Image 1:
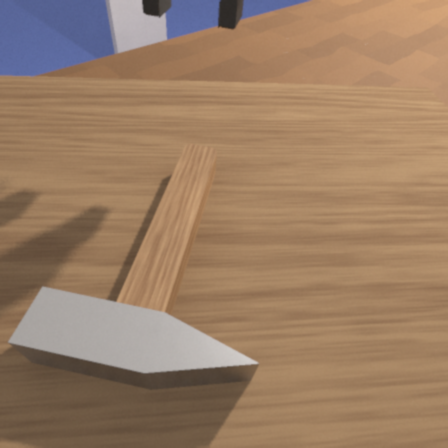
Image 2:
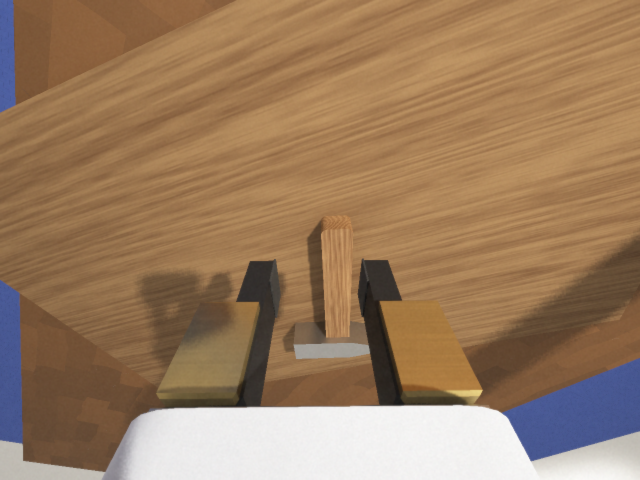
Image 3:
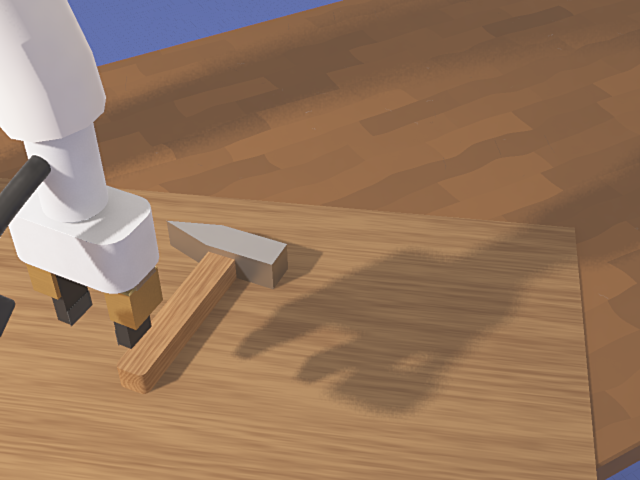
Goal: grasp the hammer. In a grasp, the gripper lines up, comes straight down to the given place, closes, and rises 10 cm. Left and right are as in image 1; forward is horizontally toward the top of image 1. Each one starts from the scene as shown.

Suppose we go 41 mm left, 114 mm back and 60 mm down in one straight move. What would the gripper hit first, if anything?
Nothing

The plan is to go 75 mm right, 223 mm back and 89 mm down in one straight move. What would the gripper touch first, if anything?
The hammer

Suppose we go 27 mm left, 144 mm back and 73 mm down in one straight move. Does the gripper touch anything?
No.

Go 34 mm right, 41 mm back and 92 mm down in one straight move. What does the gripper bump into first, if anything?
The hammer

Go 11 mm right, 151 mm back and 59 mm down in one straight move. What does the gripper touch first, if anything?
Nothing
